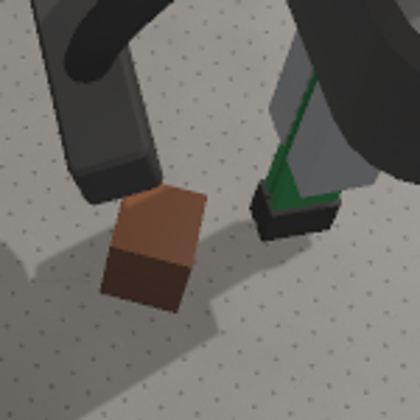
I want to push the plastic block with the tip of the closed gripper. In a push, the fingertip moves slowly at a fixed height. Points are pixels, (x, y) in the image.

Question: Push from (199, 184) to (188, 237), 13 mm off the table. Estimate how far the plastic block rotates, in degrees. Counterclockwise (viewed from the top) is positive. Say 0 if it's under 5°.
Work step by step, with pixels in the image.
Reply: In the image, it goes mostly down.
The center of mass is at (152, 244). Projected to the push's height, it's at (150, 250).
The push's line passes right of the center of mass.
Pushing down, right of the center of mass, turns it clockwise.
Answer: -21
